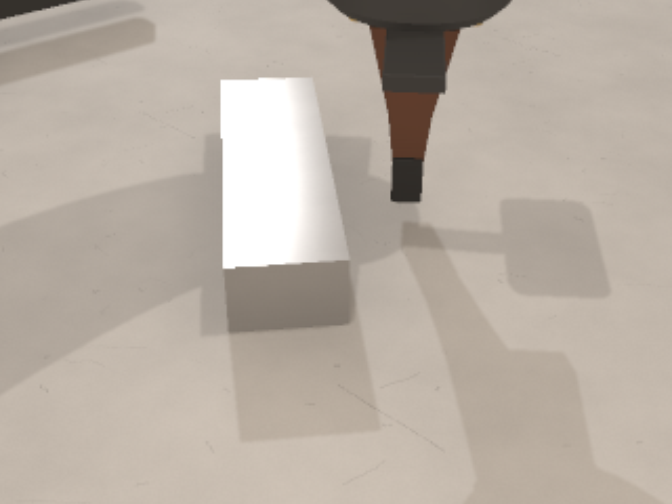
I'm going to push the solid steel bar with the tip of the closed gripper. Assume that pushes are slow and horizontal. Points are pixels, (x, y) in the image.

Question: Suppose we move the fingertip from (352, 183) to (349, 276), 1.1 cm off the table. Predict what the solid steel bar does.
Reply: It slides along with almost no turn.
